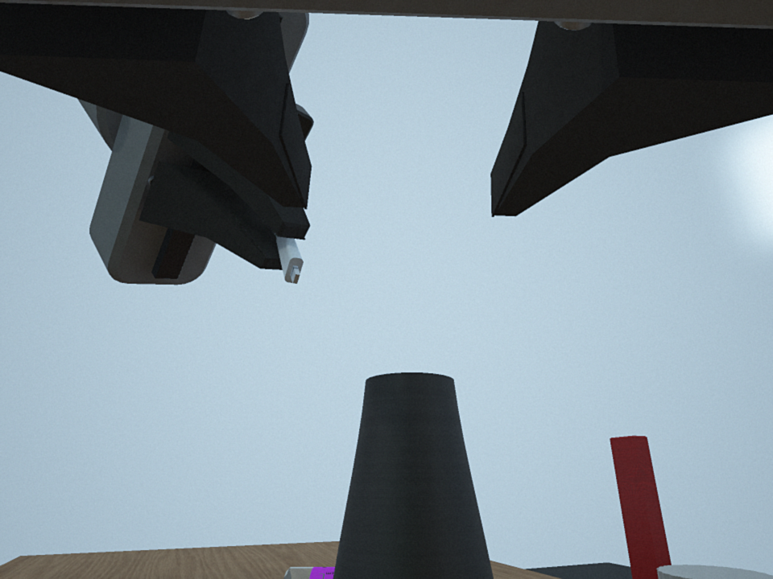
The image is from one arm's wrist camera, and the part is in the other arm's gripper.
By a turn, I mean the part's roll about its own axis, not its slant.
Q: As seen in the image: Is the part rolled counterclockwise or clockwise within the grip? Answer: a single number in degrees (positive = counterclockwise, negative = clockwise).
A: +10
